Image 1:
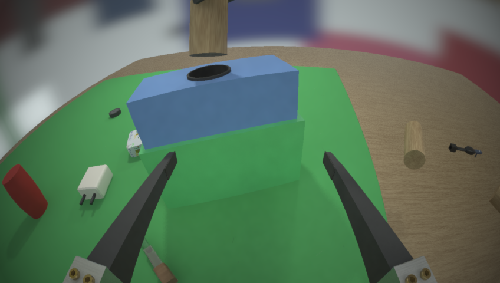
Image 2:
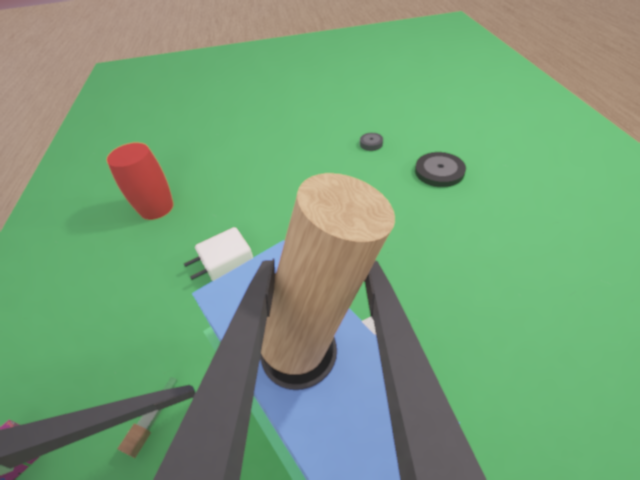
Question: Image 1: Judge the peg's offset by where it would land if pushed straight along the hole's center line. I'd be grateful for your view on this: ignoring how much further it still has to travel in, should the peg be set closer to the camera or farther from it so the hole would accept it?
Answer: farther
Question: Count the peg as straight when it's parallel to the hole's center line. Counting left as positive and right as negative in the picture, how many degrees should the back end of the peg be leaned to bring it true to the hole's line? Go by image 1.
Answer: 9°
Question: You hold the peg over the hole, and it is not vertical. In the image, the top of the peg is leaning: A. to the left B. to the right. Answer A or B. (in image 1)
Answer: B
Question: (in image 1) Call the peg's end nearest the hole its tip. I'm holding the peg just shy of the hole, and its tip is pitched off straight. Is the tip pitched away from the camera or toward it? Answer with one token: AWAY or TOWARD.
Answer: TOWARD
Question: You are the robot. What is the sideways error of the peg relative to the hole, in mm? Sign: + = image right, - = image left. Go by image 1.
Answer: +1.9 mm
